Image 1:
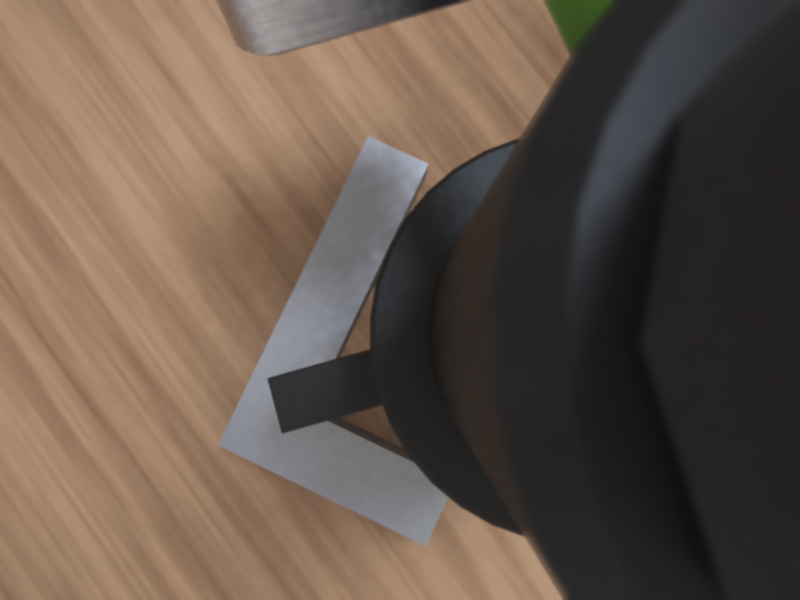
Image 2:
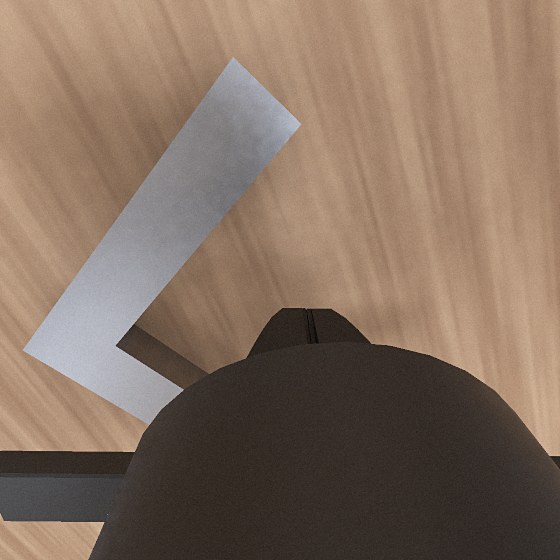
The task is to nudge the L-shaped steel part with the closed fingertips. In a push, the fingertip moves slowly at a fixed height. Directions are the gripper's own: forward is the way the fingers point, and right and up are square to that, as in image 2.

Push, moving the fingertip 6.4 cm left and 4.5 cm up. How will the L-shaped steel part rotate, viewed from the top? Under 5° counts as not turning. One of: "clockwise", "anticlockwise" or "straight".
anticlockwise

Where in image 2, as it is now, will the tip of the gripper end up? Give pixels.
(115, 194)

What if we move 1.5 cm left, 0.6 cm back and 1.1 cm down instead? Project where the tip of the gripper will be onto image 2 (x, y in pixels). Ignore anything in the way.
(266, 349)
